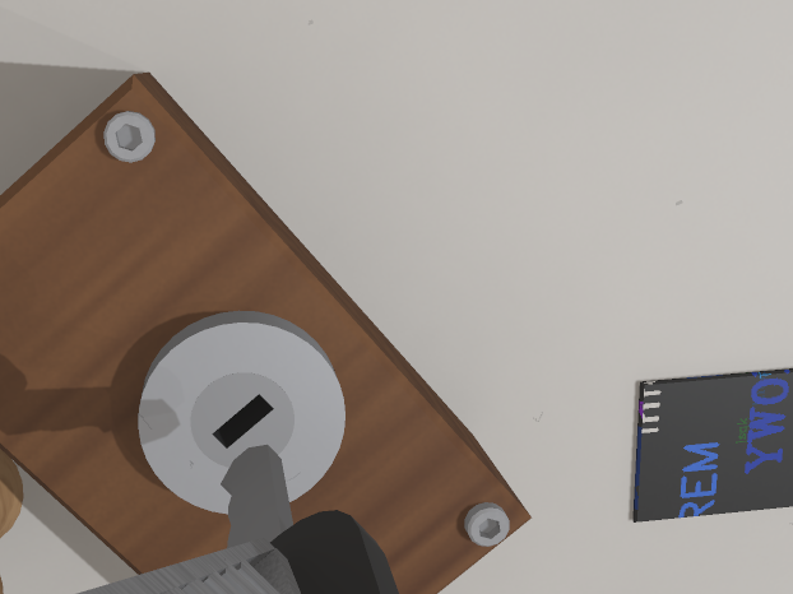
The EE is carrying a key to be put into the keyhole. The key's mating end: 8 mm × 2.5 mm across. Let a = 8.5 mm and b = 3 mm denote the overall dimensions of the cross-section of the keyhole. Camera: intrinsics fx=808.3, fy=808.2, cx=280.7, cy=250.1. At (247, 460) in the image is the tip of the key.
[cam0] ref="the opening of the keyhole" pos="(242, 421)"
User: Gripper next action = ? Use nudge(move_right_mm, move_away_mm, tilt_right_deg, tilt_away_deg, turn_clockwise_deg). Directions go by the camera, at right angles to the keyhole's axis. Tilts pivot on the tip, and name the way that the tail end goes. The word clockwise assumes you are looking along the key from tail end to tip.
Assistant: nudge(-0.1, 0.1, 0, 0, 0)

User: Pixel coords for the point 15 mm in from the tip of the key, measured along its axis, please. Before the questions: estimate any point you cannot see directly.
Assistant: (254, 530)

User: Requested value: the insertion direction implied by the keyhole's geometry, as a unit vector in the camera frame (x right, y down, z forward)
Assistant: [-0.09, -0.22, 0.97]

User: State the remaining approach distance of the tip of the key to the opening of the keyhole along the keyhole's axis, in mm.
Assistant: 11.4 mm

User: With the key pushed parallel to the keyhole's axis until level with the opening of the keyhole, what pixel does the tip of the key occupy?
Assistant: (243, 420)
